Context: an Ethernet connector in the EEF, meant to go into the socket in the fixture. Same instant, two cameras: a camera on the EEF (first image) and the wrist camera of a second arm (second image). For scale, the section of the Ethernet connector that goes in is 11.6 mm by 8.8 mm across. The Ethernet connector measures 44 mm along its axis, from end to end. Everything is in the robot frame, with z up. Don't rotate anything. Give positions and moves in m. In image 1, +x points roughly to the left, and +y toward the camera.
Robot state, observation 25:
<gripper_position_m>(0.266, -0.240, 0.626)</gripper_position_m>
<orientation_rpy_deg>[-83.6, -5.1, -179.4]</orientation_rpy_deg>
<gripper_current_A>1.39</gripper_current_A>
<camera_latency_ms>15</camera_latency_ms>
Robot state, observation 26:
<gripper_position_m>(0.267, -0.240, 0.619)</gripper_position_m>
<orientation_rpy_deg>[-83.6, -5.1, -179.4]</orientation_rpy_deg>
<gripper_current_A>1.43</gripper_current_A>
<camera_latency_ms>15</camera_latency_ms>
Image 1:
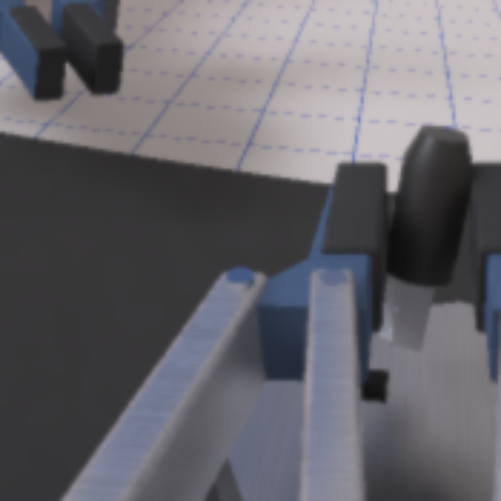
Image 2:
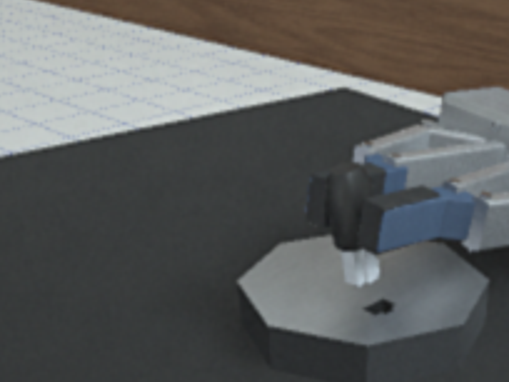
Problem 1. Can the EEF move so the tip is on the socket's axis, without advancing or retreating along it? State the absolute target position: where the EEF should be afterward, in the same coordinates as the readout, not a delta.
(0.273, -0.237, 0.619)
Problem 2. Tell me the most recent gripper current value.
1.43 A
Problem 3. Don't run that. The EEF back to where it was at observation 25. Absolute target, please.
(0.266, -0.240, 0.626)
